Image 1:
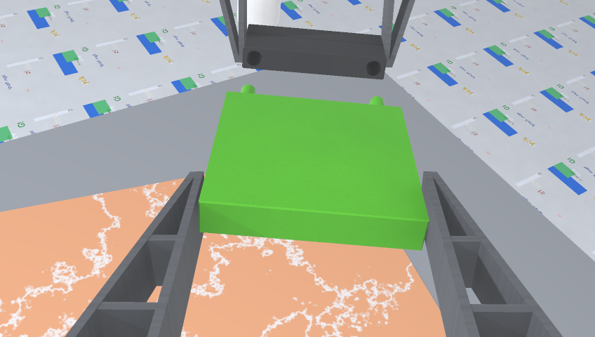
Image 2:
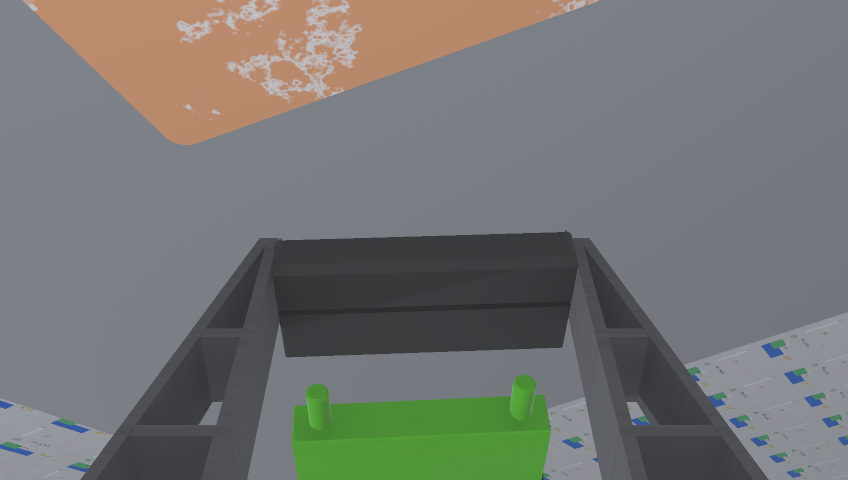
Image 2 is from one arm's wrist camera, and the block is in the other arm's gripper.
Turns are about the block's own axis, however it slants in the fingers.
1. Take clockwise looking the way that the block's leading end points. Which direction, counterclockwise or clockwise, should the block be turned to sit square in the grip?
counterclockwise

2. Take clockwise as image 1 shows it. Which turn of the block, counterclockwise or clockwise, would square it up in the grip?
counterclockwise

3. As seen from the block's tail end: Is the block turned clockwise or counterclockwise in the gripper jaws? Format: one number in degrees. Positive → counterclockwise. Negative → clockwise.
-6
